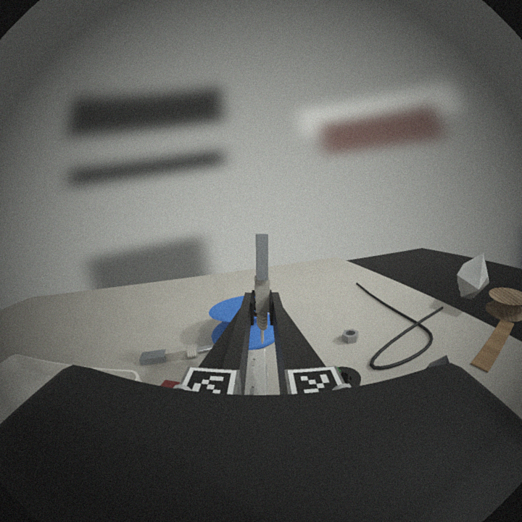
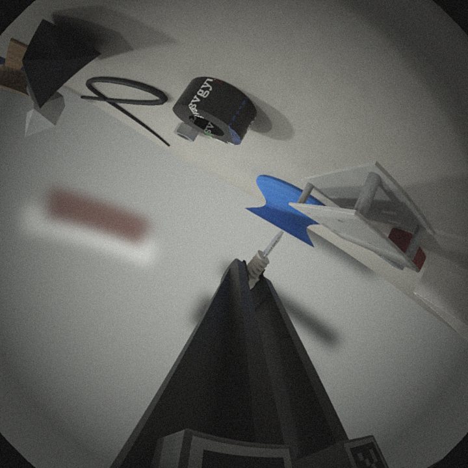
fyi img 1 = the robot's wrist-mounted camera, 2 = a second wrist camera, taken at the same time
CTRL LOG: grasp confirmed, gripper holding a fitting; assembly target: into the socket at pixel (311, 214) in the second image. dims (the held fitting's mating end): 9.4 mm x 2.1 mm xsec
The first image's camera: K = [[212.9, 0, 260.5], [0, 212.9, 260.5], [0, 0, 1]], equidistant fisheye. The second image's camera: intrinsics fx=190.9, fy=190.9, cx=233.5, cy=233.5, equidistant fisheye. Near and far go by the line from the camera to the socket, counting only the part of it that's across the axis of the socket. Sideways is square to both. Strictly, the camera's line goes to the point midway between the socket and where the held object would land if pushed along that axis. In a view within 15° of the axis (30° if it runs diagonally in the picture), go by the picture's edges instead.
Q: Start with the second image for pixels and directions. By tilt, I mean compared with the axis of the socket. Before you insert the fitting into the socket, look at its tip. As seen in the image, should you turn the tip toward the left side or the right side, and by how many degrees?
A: The left side, 7 degrees
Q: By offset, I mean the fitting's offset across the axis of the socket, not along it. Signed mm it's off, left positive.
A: 10 mm
